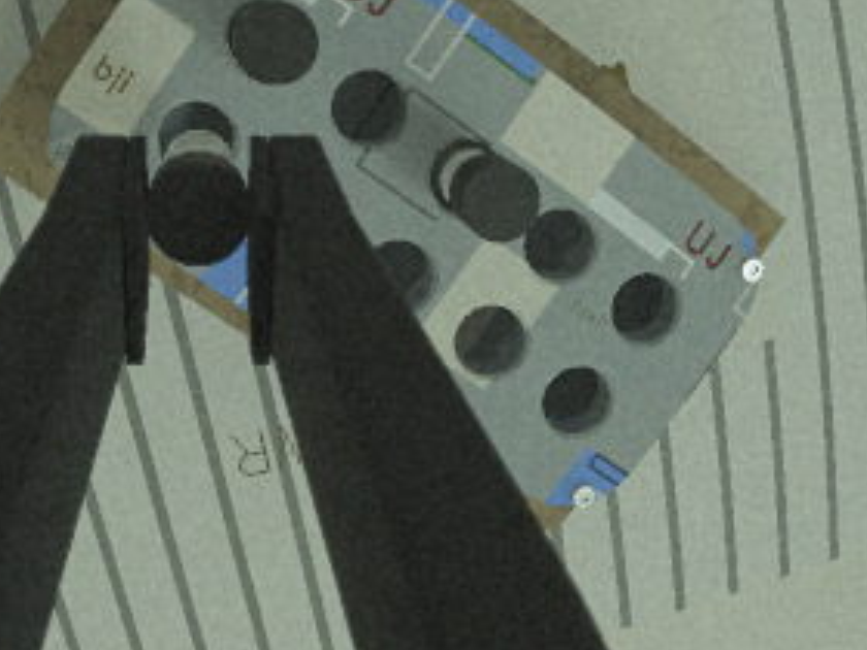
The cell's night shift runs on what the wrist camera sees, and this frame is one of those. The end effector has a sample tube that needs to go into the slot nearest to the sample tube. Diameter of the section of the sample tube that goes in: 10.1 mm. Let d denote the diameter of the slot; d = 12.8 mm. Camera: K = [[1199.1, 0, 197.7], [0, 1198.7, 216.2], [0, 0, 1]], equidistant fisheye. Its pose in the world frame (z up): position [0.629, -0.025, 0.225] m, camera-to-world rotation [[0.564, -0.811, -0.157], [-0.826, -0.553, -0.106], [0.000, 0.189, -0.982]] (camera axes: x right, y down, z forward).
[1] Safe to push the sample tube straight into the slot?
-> Yes. It's lined up and straight, so slide it straight in.
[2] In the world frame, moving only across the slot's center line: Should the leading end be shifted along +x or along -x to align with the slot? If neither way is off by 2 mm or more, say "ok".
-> ok
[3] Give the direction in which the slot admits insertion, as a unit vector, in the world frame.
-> [0.00, 0.00, -1.00]
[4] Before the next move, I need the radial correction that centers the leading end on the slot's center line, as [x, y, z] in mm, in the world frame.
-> [0.4, 0.7, 0.0]
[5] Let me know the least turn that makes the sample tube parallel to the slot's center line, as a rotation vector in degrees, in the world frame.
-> [0, 0, 0]
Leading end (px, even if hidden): [198, 162]
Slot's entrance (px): [196, 140]
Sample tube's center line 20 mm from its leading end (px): [198, 184]
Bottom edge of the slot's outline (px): [196, 179]
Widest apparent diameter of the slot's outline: 78 px
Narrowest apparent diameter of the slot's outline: 77 px
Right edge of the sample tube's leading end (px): [229, 162]
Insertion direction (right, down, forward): [0.00, -0.19, 0.98]
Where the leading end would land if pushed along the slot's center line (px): [198, 144]
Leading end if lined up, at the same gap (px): [195, 157]
